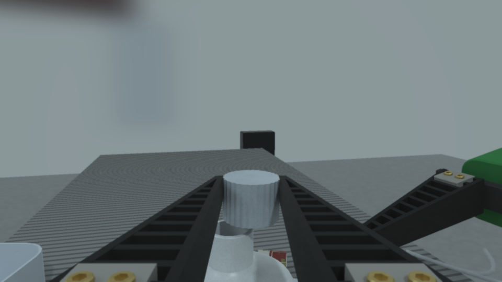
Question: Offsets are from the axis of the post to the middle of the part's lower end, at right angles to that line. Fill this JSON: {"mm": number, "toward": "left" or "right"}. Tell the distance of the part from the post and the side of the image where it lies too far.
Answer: {"mm": 11, "toward": "right"}
